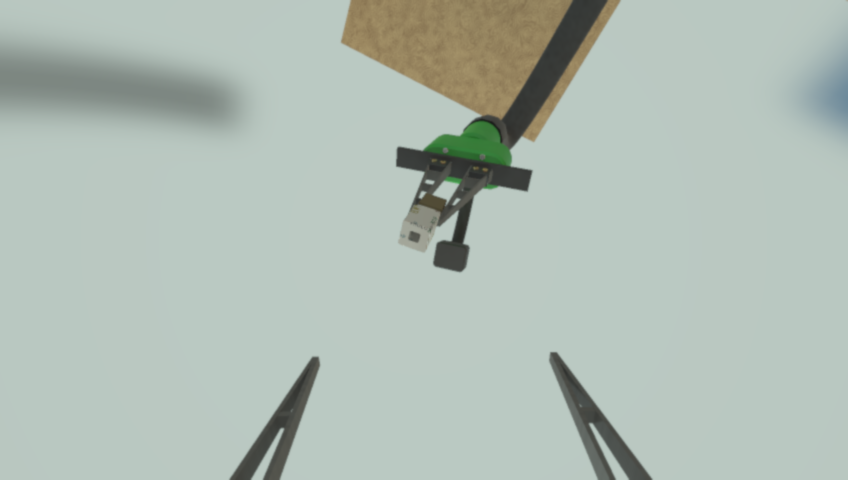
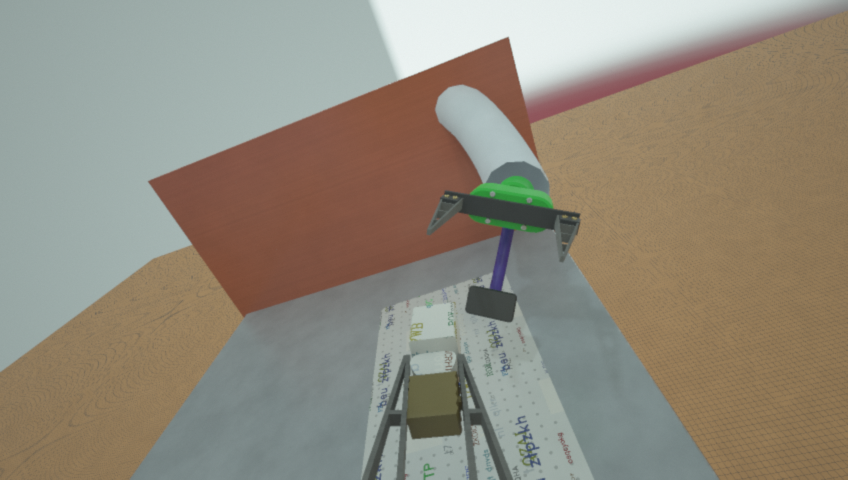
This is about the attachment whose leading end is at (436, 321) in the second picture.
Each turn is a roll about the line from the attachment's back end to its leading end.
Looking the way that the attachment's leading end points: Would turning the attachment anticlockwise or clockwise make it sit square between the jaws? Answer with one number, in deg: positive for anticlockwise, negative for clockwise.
-8.9
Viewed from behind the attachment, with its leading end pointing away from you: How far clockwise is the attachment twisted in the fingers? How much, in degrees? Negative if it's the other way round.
-8.9
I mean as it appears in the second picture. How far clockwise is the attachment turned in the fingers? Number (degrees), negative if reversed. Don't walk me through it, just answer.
-8.9
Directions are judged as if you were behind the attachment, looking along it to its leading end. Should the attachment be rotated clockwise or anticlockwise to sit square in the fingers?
Clockwise
